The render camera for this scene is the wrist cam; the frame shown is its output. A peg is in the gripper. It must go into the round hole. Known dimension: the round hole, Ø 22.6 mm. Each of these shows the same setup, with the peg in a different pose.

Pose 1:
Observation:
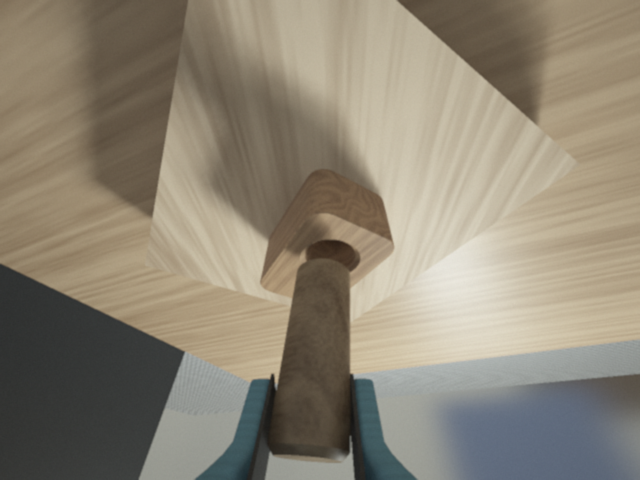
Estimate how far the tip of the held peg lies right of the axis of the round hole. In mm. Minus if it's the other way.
-2.7

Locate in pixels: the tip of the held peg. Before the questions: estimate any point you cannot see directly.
[323, 271]

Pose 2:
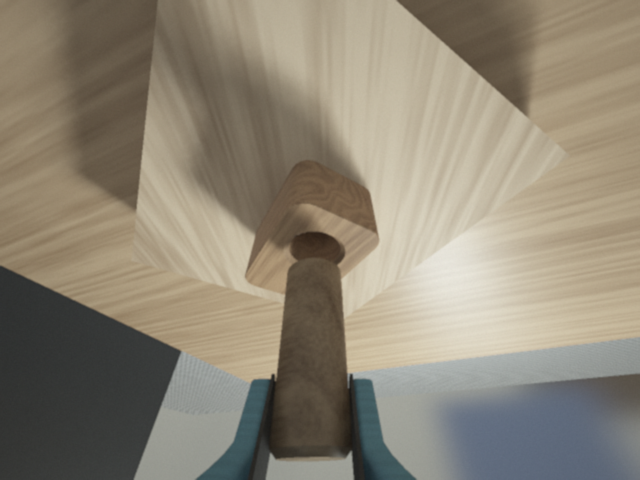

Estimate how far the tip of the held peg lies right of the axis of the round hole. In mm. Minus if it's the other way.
0.2

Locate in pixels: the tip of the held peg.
[314, 270]

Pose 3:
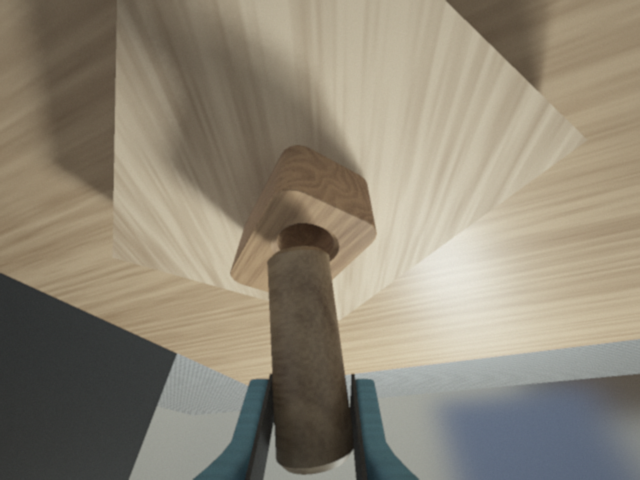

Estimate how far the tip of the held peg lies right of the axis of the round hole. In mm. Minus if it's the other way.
-2.5

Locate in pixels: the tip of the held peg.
[298, 254]

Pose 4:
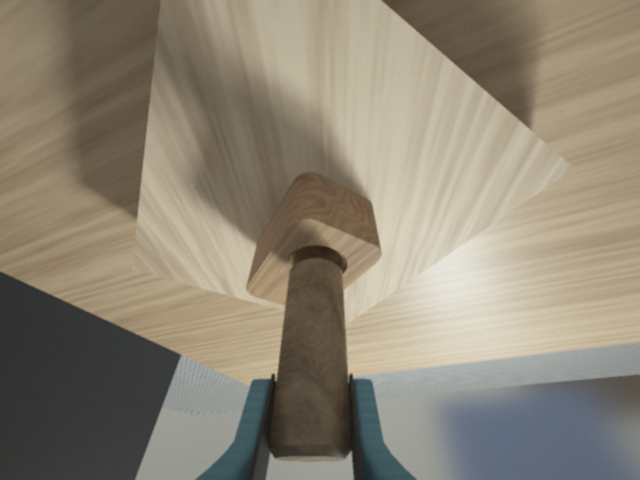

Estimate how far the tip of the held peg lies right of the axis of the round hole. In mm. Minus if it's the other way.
0.0

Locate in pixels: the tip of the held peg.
[316, 271]

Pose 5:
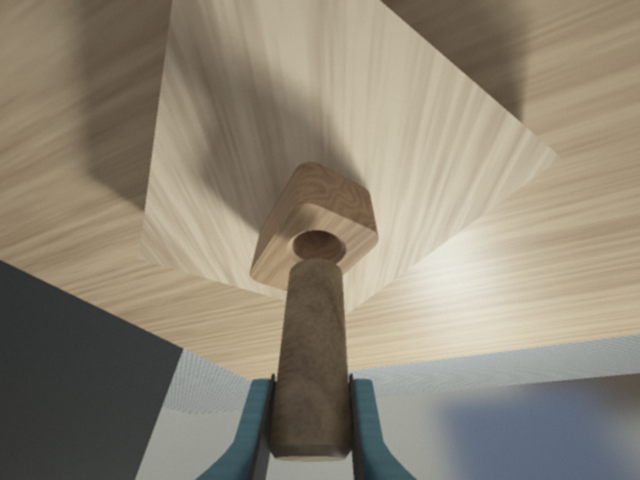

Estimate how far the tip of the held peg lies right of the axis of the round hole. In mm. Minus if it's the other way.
0.0

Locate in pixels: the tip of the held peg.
[316, 271]

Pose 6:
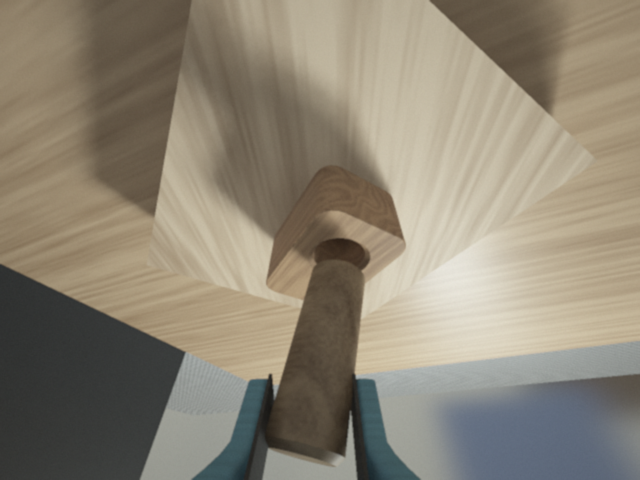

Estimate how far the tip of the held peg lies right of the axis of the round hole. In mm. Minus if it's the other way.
-0.2

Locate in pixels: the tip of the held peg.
[339, 273]
